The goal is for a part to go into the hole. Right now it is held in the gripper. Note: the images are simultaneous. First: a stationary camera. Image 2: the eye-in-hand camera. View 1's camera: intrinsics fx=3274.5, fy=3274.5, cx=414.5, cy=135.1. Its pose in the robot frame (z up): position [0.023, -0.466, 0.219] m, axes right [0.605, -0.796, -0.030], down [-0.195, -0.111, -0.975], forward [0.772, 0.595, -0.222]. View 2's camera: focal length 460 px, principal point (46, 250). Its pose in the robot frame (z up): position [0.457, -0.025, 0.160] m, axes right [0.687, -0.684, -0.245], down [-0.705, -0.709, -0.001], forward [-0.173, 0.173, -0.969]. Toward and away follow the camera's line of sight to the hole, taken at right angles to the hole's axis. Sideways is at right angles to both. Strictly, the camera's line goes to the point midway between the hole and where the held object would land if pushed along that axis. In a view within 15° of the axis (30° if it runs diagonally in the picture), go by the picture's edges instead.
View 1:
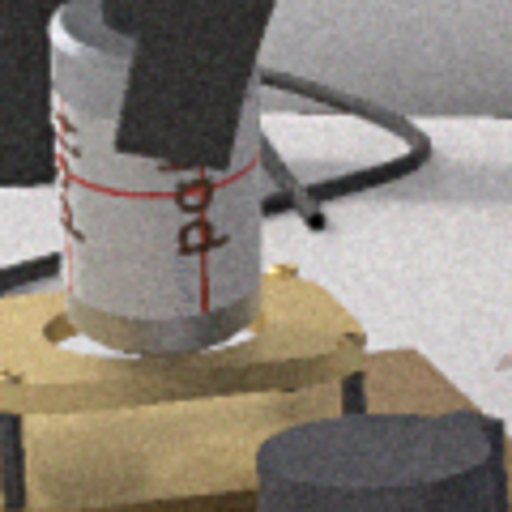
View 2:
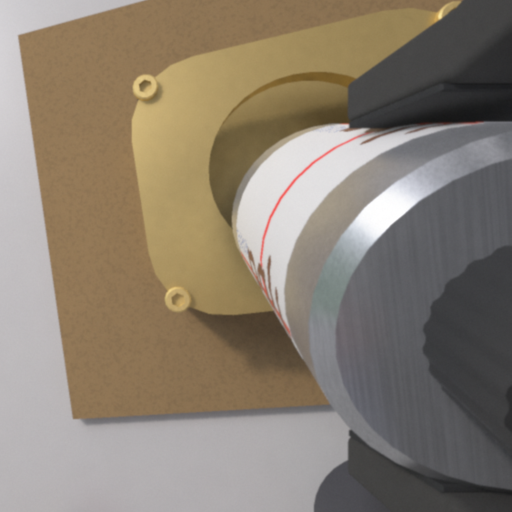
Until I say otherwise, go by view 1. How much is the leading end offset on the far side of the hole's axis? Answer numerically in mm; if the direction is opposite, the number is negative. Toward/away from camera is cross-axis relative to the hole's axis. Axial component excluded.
-11.7
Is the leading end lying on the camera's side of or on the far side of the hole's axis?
camera's side
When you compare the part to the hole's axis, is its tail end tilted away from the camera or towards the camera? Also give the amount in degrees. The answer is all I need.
towards, 15 degrees
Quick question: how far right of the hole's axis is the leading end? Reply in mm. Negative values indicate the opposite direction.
1.9
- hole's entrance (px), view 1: (155, 324)
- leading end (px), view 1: (164, 310)
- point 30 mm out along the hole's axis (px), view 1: (148, 180)
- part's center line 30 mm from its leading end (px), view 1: (159, 177)
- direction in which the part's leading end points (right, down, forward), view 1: [-0.01, 0.89, 0.46]
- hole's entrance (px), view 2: (308, 166)
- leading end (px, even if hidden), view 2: (323, 213)
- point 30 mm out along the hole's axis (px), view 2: (360, 136)
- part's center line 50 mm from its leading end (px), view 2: (452, 284)
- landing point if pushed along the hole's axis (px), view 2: (314, 215)
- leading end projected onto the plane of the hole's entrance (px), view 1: (165, 340)
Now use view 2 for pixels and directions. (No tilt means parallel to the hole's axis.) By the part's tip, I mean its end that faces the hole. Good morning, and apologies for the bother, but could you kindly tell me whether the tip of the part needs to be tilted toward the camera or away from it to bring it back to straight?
Toward
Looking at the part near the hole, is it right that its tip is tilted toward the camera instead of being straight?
No
